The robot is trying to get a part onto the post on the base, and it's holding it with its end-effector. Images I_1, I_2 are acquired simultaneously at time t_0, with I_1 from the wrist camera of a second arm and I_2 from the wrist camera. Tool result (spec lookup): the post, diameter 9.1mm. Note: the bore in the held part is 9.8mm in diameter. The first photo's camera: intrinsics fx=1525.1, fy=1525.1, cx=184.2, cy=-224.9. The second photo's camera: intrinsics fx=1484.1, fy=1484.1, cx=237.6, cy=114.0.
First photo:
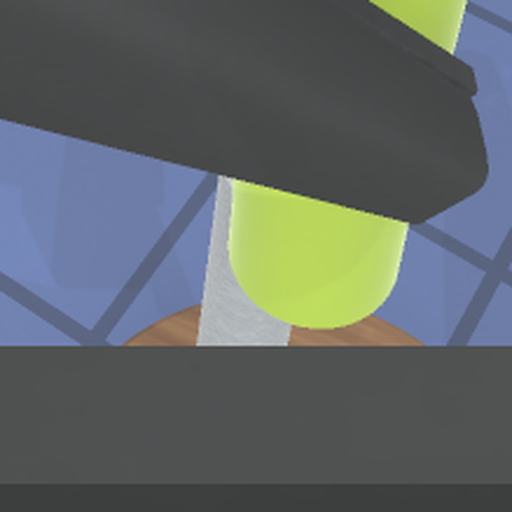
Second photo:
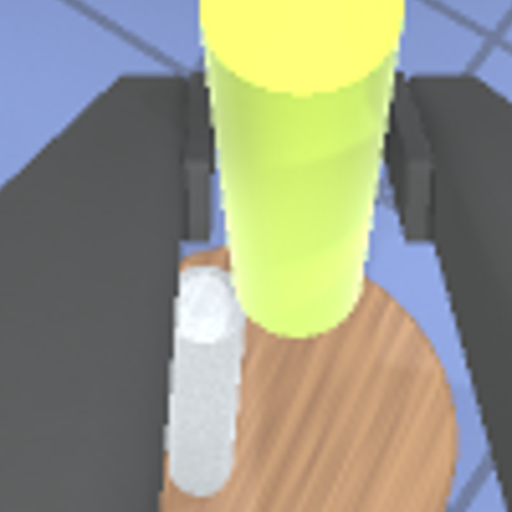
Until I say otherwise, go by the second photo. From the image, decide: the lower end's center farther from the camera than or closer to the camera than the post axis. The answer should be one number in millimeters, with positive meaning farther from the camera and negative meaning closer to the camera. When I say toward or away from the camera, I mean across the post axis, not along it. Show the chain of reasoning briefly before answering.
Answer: The second photo: lower end at [297, 277], post at [204, 296]
The first photo: lower end at [313, 252], post at [275, 150]
Let g be the gap along the axis, d the offset away from the second photo's camera, and s the offset to the right in the second photo
s ≈ 9.8 mm
In the second photo it looks 2.3 mm out along the axis: 0.39 g + 0.92 d - 0.07 s = 2.3
In the first photo it looks -7.4 mm out along the axis: 0.55 g + 0.12 d - 0.82 s = -7.4
Solving: g = 0.5 mm, d = 3.0 mm
Final answer: 3.0
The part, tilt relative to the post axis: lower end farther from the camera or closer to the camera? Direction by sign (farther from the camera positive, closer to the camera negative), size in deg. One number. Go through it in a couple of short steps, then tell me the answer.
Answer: Lower end at [297, 277]
50 mm back along its center line: [301, 31]
If it were straight, that would be at [338, 21]
The difference has a component of 12.8 px closer to the camera
At about 10.53 px/mm, that's 12.8 / 10.53 = 1.2 mm
Its back end leans asin(1.2 / 50) = 1° that way, so its lower end points farther from the camera
Final answer: 1
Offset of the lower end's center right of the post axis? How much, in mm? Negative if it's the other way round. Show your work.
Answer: Lower end at [297, 277], post at [204, 296]
Gap along the axis ≈ 0.6 mm
Pushed straight on, it lands at [297, 279]
Its miss has a component of 90.3 px right
Scale that way ≈ 9.24 px/mm
Offset = 90.3 / 9.24 = 9.8 mm
Final answer: 9.8
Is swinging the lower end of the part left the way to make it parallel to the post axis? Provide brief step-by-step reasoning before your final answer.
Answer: Lower end at [297, 277]
50 mm back along its center line: [301, 31]
If it were straight, that would be at [338, 21]
The difference has a component of 36.6 px left
At about 12.65 px/mm, that's 36.6 / 12.65 = 2.9 mm
Its back end leans asin(2.9 / 50) = 3° that way, so its lower end points right
Final answer: Yes
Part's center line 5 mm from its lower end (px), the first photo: [318, 216]
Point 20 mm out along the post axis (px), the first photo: [300, 6]
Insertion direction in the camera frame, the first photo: [-0.06, 0.73, 0.68]
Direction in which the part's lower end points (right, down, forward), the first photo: [-0.03, 0.77, 0.64]
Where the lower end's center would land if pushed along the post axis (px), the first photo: [312, 255]
